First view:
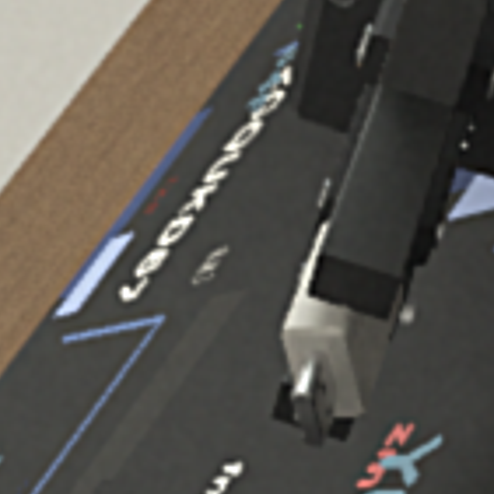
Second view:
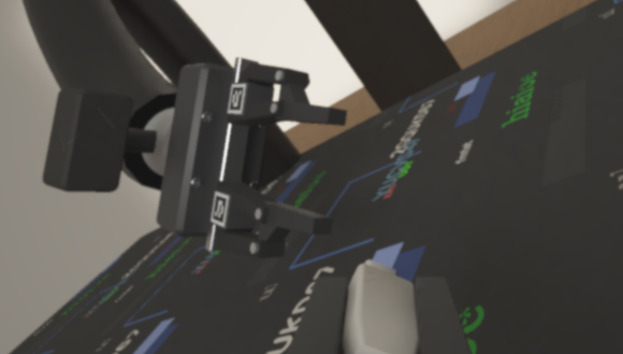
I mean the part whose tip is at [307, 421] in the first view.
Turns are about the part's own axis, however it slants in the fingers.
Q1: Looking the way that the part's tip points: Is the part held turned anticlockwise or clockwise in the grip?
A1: Clockwise
